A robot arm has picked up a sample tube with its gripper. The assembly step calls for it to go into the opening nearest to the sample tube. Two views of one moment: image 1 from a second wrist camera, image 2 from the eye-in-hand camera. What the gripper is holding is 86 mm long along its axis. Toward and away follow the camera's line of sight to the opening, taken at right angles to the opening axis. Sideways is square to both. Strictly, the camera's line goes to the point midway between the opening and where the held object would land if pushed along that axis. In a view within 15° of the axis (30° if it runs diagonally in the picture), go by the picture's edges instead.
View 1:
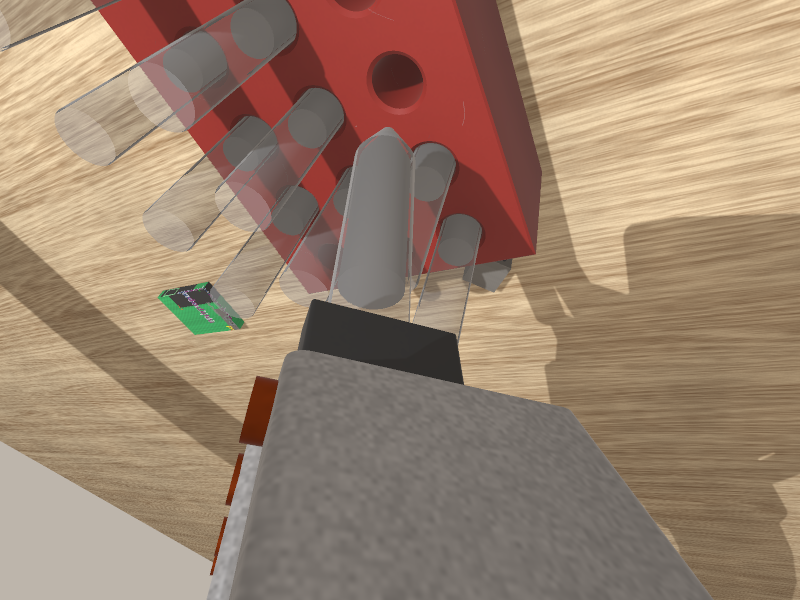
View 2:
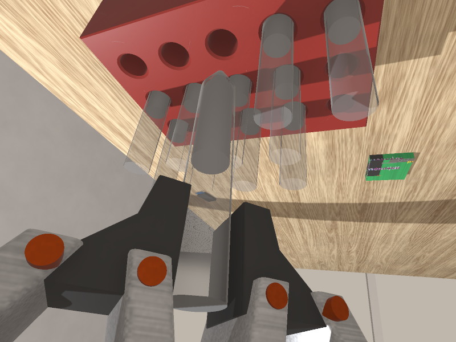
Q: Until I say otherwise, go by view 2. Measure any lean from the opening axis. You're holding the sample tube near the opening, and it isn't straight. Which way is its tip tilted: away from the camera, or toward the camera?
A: away

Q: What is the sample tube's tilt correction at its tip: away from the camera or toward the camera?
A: The tip needs 12° toward the camera.

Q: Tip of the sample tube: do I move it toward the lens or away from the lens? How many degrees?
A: Toward the lens, 12°

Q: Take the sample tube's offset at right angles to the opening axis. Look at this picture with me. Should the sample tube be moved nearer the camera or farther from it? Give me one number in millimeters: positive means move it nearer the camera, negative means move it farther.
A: -4.1 mm

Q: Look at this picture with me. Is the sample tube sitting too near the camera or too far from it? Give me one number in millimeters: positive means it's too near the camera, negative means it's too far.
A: +4.1 mm

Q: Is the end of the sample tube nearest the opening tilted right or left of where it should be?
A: left

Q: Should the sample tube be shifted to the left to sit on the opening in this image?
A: Yes

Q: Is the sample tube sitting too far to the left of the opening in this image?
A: No
